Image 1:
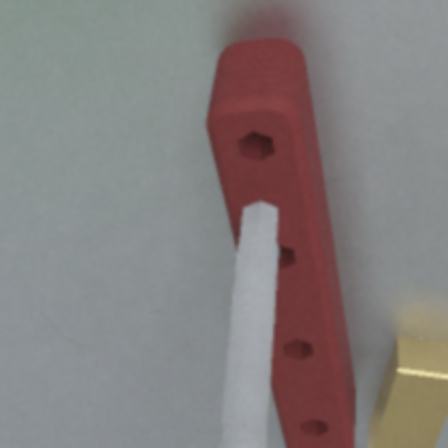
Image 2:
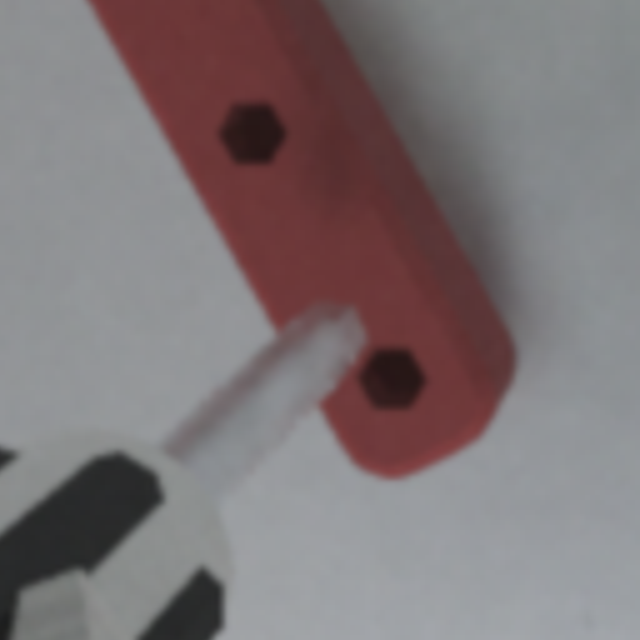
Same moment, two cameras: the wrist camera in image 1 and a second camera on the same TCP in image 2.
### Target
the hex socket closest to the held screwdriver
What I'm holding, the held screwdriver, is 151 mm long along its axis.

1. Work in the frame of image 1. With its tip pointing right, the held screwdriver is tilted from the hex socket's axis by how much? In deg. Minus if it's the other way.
-0.6
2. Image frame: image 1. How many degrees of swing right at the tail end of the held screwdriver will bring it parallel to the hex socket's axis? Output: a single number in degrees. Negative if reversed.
-0.6
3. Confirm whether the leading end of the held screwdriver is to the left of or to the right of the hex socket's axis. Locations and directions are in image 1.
right
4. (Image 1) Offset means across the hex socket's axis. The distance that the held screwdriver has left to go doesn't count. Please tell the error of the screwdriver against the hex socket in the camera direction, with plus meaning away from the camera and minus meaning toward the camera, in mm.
+8 mm
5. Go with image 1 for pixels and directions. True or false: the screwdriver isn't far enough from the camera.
False
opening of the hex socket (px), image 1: [256, 146]
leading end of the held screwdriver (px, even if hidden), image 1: [261, 214]
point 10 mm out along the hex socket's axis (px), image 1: [252, 179]
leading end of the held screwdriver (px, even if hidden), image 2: [332, 333]
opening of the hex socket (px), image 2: [391, 379]
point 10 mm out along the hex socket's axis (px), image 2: [376, 398]
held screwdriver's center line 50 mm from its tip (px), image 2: [217, 447]
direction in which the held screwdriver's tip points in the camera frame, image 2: [0.23, -0.09, 0.97]
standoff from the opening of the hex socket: 11 mm
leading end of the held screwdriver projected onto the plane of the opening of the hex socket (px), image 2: [351, 315]
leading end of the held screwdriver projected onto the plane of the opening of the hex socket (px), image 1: [264, 178]
